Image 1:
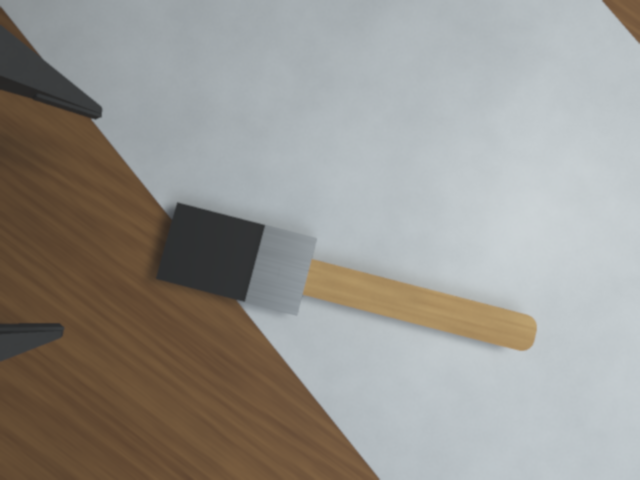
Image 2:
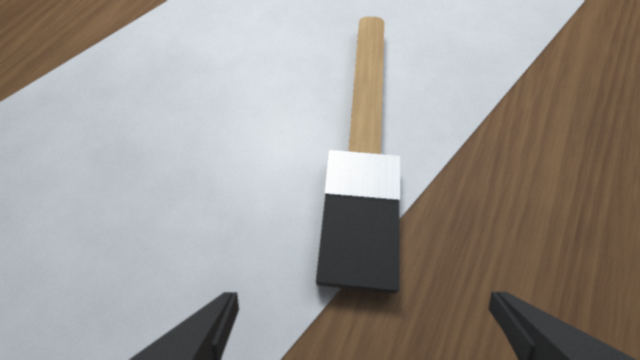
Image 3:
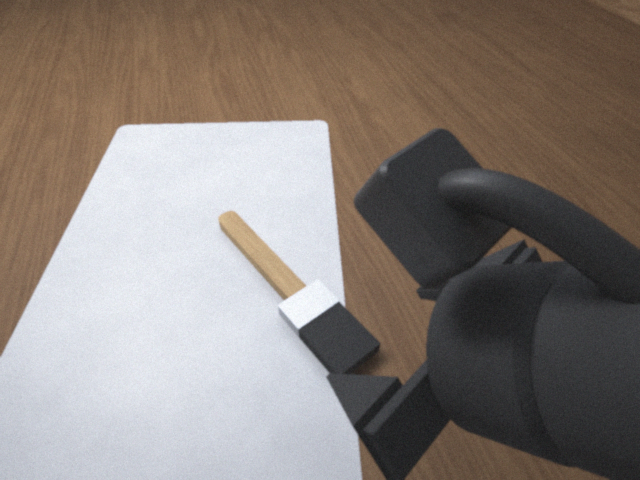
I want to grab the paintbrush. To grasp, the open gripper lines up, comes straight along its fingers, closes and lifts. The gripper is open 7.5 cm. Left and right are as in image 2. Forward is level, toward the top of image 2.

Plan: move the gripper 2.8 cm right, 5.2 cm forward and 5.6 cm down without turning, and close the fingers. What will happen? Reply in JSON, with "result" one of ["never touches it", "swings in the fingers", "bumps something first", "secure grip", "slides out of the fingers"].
{"result": "bumps something first"}

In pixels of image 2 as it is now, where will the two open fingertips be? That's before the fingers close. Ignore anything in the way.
(328, 207) and (472, 206)

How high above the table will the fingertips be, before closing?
0.9 cm

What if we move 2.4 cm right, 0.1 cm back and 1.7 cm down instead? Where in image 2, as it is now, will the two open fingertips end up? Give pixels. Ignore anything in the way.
(319, 307) and (538, 307)

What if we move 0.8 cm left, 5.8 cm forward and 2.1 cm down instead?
(248, 165) and (419, 163)
